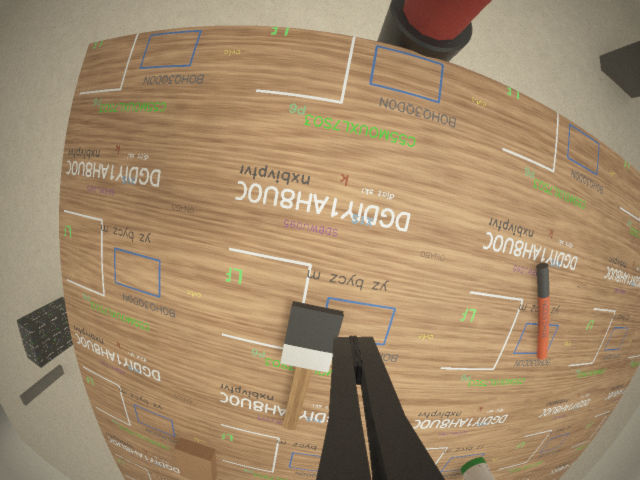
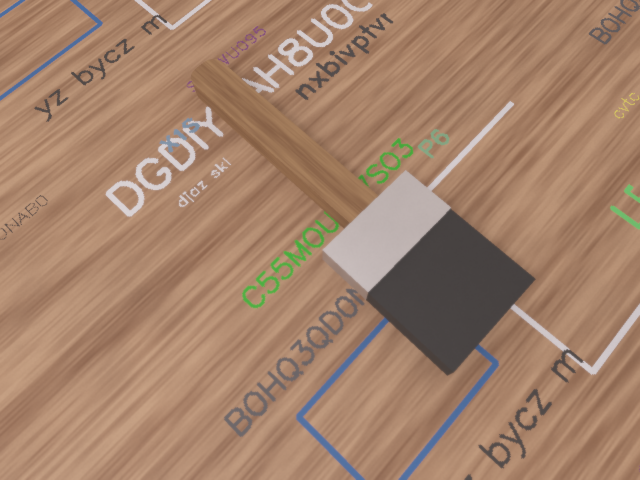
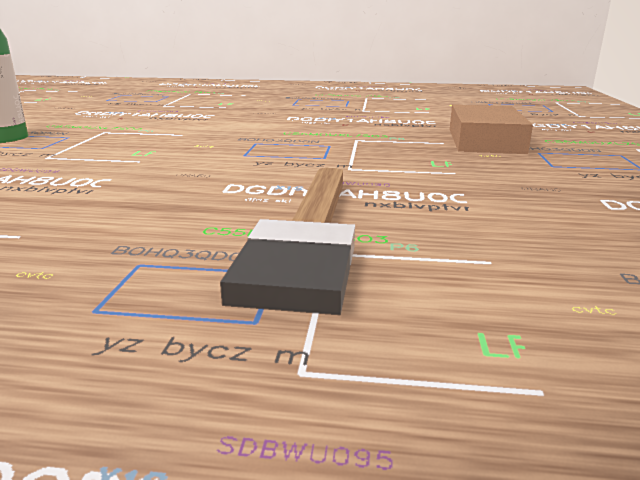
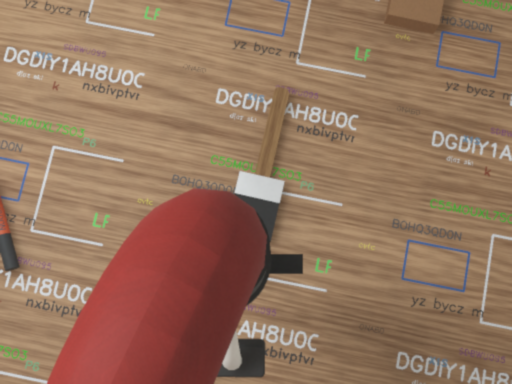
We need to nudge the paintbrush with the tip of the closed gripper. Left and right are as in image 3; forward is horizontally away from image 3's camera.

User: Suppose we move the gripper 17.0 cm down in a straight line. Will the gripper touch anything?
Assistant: Yes
